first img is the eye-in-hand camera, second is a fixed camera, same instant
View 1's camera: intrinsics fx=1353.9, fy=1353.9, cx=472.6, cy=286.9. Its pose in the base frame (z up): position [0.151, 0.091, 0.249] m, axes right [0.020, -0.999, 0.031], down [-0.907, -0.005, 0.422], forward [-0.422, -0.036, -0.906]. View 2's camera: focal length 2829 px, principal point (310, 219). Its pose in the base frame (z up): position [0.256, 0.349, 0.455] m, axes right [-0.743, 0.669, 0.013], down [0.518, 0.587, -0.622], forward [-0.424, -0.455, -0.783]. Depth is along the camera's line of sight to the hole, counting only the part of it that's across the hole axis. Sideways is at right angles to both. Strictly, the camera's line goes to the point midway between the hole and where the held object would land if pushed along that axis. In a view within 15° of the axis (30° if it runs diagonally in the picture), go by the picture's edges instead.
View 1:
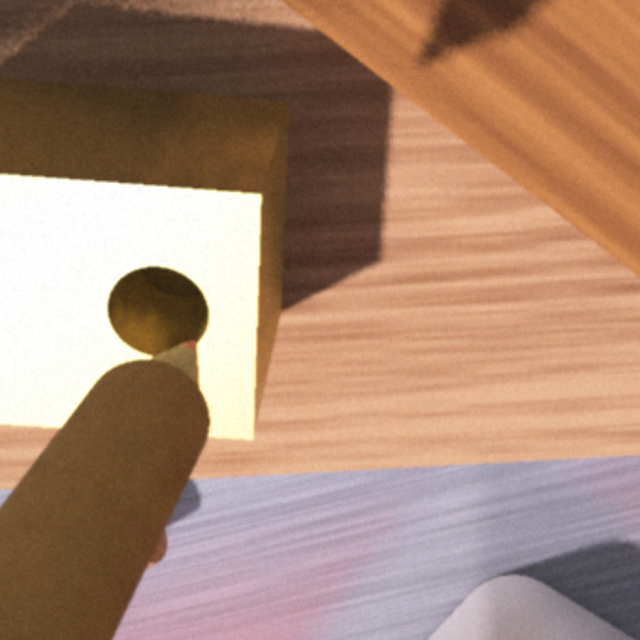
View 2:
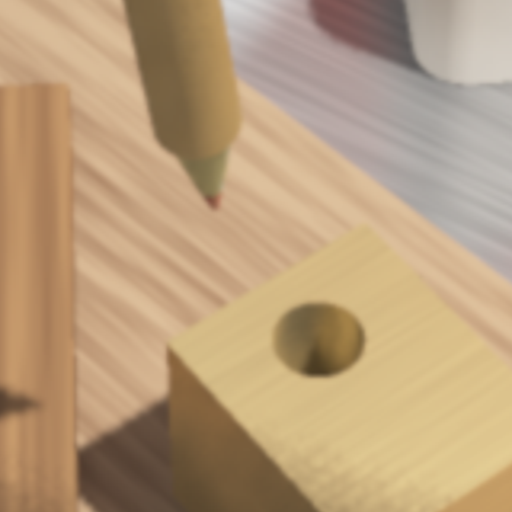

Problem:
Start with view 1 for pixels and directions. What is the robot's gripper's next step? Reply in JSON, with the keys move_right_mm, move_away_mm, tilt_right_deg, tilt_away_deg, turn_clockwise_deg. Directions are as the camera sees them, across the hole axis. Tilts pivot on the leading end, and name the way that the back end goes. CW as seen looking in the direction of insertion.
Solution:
{"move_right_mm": -6.3, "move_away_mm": 16.8, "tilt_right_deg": 5, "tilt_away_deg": 7, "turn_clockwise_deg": 0}
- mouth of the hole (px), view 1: (158, 312)
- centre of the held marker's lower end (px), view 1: (191, 345)
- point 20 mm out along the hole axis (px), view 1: (134, 370)
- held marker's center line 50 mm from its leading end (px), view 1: (93, 508)
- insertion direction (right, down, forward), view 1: [-0.03, -0.42, 0.91]
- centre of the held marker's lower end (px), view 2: (214, 207)
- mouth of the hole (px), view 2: (318, 339)
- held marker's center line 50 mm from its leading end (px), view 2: (179, 34)
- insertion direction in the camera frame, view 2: [-0.01, 0.62, 0.78]
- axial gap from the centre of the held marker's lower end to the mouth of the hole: 3.71 cm
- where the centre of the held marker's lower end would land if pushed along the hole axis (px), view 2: (217, 337)
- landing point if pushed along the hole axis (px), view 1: (228, 238)
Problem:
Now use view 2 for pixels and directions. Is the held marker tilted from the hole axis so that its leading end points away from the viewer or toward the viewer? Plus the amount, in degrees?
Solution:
away, 7.0 deg
